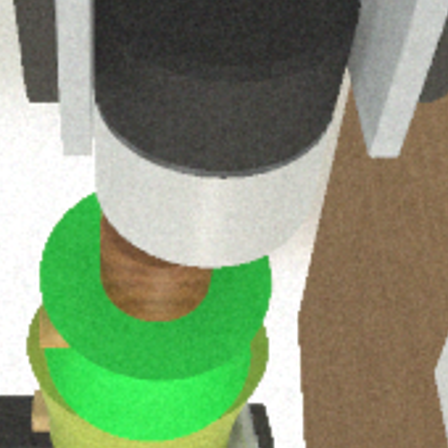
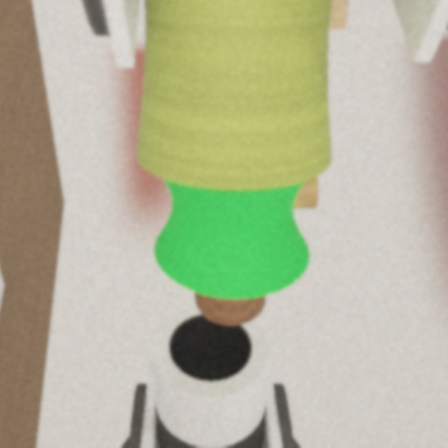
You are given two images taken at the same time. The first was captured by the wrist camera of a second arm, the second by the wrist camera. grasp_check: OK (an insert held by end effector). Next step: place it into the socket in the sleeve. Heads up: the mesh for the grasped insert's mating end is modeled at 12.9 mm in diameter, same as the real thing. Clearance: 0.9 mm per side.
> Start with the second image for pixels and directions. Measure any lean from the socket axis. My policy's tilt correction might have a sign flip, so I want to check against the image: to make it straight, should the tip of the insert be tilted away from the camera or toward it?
The tip should be tilted away from the camera.
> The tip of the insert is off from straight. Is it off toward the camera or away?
toward
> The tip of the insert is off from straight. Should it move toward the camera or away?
away
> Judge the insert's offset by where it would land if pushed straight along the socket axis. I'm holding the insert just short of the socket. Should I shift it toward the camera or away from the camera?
I should shift it toward the camera.
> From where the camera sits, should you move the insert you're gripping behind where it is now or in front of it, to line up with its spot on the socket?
In front
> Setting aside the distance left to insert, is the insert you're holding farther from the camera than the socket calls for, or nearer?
Farther
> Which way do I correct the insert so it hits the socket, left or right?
left
